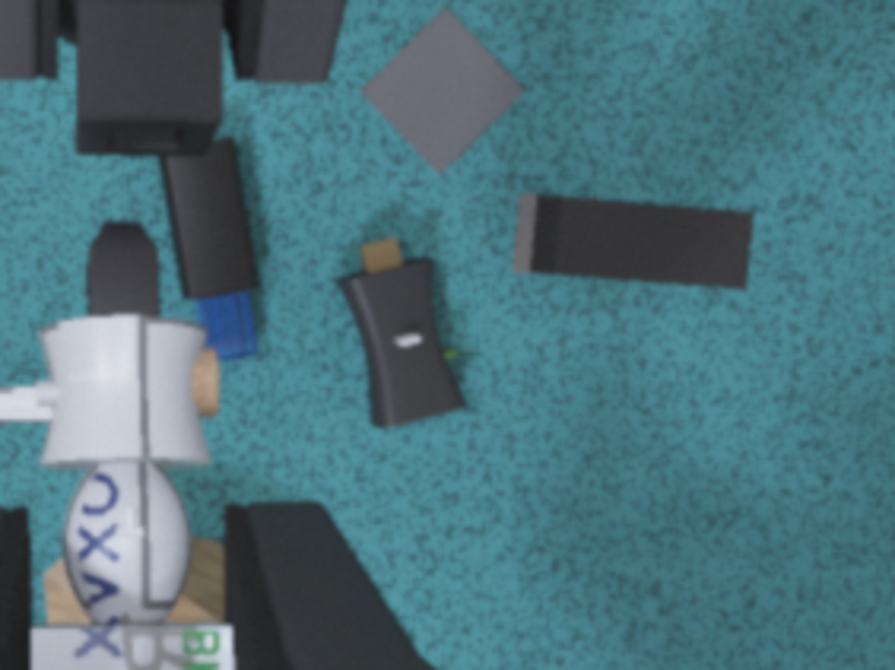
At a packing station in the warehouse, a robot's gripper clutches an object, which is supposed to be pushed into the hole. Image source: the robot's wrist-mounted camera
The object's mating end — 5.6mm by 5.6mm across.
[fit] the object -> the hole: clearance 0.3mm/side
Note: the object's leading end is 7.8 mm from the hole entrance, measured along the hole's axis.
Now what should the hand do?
Tilt the object's tail end 3° away from the camera, pivoting on its tip. Move the object 2 mm right and 3 mm away from the camera. Then guide it straight in.

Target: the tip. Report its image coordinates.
(121, 225)

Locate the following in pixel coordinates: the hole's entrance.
(146, 139)

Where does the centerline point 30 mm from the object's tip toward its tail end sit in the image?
(128, 612)

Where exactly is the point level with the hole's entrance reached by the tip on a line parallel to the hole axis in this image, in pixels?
(121, 131)

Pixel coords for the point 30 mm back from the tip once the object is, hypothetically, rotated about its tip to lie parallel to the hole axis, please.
(122, 611)
